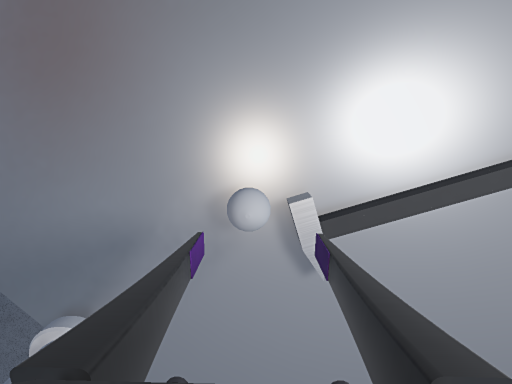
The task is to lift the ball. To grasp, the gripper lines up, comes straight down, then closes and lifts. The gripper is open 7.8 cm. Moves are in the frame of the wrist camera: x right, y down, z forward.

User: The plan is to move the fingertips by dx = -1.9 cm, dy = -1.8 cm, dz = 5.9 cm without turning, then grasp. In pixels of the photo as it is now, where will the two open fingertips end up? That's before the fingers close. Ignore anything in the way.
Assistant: (197, 210) and (279, 211)

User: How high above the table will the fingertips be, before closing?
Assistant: 2.6 cm

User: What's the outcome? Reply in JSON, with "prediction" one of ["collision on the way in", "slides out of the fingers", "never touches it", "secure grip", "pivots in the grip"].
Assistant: {"prediction": "secure grip"}

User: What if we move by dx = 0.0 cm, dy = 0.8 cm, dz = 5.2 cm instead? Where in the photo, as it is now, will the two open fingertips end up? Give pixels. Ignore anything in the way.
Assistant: (216, 238) and (300, 240)

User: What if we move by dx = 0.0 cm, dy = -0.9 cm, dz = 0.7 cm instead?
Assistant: (206, 228) and (312, 229)

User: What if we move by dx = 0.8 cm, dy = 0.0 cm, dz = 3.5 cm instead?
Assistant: (223, 233) and (314, 234)

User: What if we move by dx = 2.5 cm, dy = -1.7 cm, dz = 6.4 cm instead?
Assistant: (244, 211) and (323, 212)

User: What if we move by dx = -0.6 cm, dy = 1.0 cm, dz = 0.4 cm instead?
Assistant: (196, 255) and (305, 257)

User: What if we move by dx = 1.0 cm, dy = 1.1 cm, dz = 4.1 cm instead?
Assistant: (225, 245) and (314, 246)

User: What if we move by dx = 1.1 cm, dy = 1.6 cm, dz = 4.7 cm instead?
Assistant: (227, 248) and (313, 249)

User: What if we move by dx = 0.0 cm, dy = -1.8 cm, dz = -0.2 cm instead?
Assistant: (203, 217) and (315, 219)
